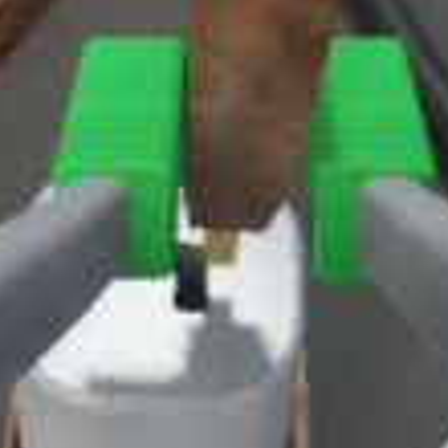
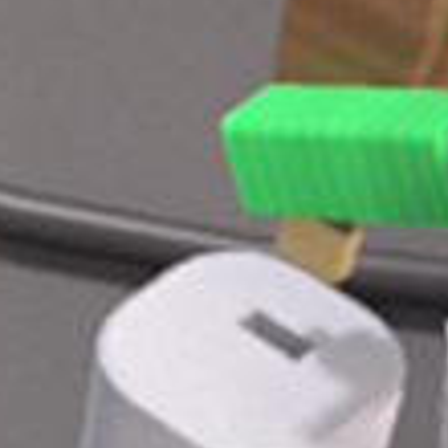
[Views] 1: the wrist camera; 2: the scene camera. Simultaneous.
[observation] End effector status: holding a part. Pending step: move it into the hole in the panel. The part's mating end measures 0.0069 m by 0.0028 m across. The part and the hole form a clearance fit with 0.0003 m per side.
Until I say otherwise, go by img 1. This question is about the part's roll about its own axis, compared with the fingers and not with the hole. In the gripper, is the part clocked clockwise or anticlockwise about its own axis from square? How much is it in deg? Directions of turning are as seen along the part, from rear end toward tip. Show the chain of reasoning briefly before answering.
Across its tip, its midline runs from (203, 232) to (235, 234)
Square in the fingers, that would run from (203, 232) to (235, 234)
So it's rolled about 0°
Answer: 0 degrees
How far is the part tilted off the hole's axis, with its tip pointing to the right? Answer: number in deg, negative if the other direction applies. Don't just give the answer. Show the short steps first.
Tip at (219, 233)
20 mm back along its center line: (242, 93)
If it were straight, that would be at (227, 91)
The difference has a component of 14.7 px to the right
At about 12.54 px/mm, that's 14.7 / 12.54 = 1.2 mm
Its rear end leans asin(1.2 / 20) = 3° that way, so its tip points to the left
Answer: -3
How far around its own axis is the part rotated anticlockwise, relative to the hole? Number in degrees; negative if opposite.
+1
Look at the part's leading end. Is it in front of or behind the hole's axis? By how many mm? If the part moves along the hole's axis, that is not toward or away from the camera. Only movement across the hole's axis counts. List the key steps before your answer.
Img 1: tip at (219, 233), hole at (191, 276)
Img 2: tip at (311, 262), hole at (276, 335)
Let g be the gap along the axis, d the offset away from img 1's camera, and s the offset to the right in img 1
s ≈ 2.3 mm
In img 1 it looks 3.7 mm out along the axis: 0.53 g + 0.85 d - 0.01 s = 3.7
In img 2 it looks 7.3 mm out along the axis: 0.75 g + 0.33 d + 0.57 s = 7.3
Solving: g = 8.3 mm, d = -0.8 mm
Answer: In front, 0.8 mm
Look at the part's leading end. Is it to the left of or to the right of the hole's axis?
Right
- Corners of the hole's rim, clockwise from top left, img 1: (174, 240), (210, 242), (208, 313), (171, 312)
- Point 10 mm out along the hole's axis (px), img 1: (193, 213)
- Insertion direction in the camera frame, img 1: [-0.04, 0.75, 0.67]
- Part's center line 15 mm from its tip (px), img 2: (347, 132)
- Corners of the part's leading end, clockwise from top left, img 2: (273, 250), (291, 238), (349, 274), (332, 287)
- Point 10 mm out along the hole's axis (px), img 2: (293, 255)
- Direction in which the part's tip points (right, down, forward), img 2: [-0.19, 0.80, 0.57]
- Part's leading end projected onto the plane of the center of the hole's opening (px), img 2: (296, 328)
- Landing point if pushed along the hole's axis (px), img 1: (216, 284)
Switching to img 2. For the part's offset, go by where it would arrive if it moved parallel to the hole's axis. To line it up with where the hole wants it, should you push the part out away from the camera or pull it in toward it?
Pull in
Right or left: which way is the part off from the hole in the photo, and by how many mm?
Right, 1.8 mm
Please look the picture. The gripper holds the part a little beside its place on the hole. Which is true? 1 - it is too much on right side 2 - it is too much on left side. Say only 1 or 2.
1
